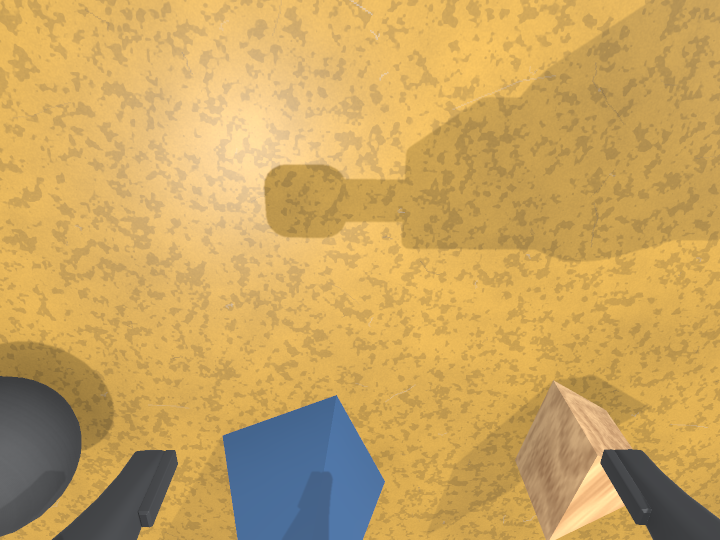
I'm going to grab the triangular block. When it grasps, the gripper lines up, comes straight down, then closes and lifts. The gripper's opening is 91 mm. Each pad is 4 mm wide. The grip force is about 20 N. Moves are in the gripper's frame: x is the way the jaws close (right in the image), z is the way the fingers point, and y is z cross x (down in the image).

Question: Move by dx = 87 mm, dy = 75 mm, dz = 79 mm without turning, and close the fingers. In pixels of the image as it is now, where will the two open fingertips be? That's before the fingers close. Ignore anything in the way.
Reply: (468, 447) and (680, 447)

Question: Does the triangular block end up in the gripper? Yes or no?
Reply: Yes
